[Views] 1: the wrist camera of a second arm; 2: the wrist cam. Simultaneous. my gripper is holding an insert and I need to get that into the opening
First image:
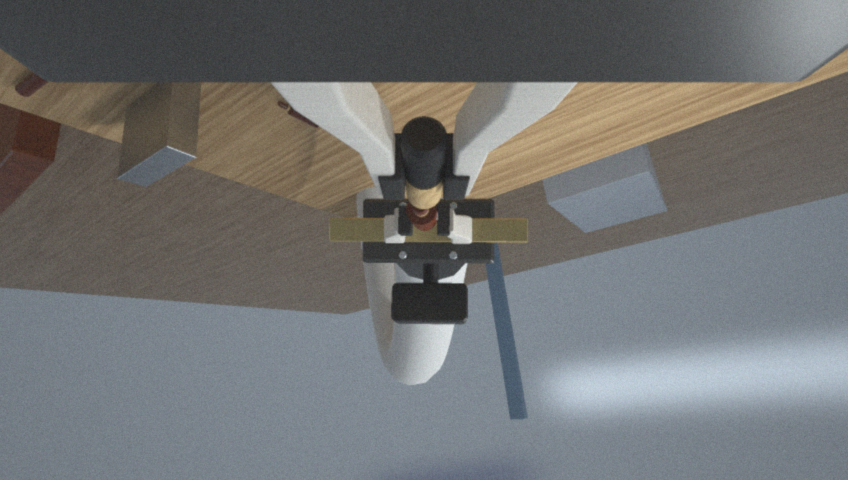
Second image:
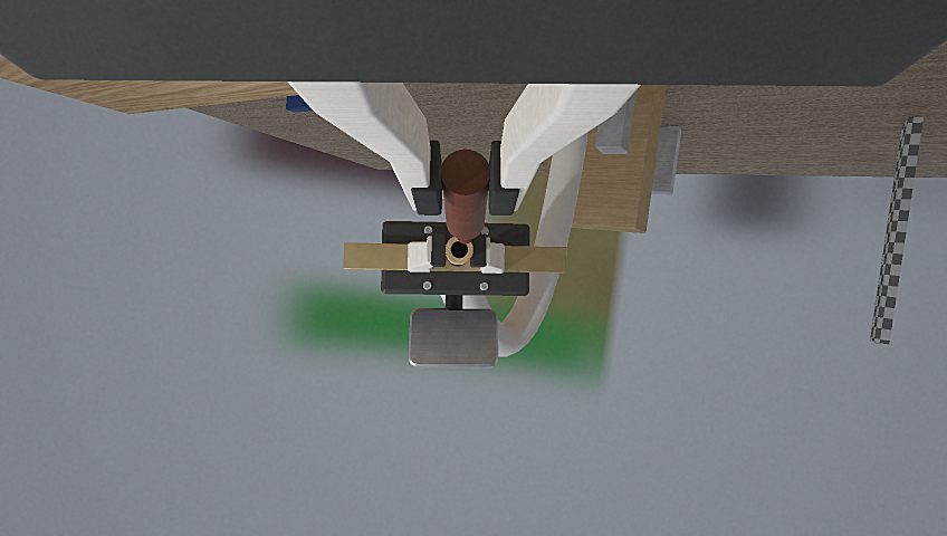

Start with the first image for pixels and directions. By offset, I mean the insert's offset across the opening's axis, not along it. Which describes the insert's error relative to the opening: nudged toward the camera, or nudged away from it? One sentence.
It's nudged away from the camera.
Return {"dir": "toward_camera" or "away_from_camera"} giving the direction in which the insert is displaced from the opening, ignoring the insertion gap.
{"dir": "away_from_camera"}
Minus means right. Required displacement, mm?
-2 mm
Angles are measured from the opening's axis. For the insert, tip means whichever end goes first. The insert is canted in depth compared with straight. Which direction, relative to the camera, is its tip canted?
Toward the camera
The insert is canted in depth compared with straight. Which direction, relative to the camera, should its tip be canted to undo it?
Away from the camera
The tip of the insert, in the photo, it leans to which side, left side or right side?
left
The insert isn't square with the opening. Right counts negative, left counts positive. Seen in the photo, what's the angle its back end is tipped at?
-2°
